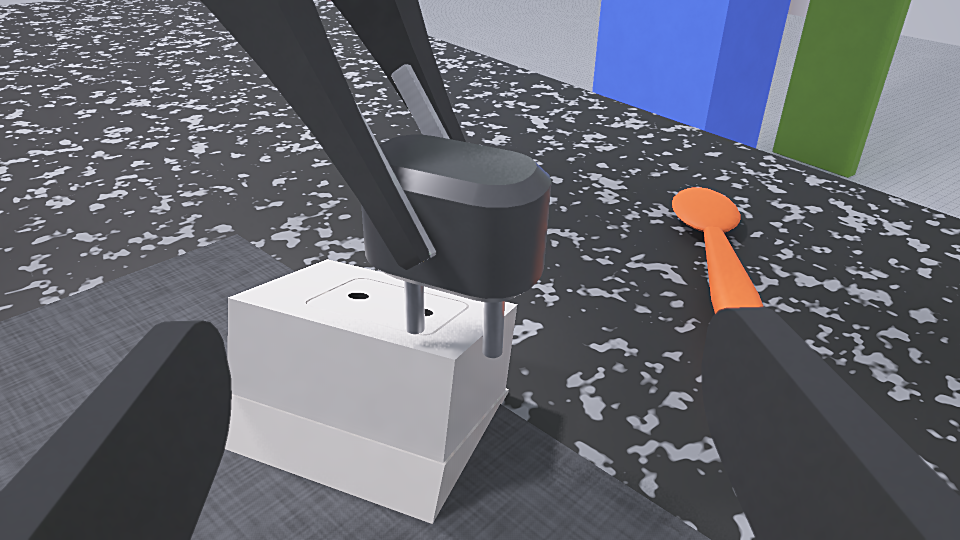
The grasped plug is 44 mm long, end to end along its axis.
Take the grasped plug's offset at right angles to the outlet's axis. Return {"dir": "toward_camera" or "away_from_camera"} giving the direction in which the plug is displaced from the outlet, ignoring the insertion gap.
{"dir": "toward_camera"}

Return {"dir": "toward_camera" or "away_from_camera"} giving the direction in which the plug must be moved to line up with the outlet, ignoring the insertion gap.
{"dir": "away_from_camera"}

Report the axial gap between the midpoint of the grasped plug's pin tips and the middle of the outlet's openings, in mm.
3 mm

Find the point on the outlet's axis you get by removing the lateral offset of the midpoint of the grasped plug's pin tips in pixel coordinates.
(390, 292)

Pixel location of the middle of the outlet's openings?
(389, 303)

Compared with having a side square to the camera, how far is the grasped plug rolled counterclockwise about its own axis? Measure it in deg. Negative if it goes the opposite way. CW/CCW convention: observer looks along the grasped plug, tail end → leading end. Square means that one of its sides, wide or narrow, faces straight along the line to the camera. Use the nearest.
-26

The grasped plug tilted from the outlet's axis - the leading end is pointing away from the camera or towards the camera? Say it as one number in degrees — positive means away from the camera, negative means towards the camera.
15

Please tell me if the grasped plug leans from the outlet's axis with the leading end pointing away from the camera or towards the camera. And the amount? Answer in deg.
Away, 15°

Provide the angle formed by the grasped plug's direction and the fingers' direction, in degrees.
40°

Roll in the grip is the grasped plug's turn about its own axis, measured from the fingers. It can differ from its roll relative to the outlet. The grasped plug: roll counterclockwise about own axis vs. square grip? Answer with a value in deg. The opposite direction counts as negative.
0

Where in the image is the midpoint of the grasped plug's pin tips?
(453, 341)

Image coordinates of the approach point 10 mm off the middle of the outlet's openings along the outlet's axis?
(392, 267)

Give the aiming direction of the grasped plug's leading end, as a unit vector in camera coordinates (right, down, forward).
[-0.02, 0.85, 0.53]

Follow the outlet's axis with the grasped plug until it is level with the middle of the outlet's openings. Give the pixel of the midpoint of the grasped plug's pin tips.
(451, 355)

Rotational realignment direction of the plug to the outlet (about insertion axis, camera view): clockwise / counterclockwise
counterclockwise

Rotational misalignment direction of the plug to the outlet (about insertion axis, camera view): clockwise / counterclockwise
clockwise

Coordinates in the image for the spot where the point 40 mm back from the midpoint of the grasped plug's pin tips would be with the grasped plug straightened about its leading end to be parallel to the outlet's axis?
(473, 162)

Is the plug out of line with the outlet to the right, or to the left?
right

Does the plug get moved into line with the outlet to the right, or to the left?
left

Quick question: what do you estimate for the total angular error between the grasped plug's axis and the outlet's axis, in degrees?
16°
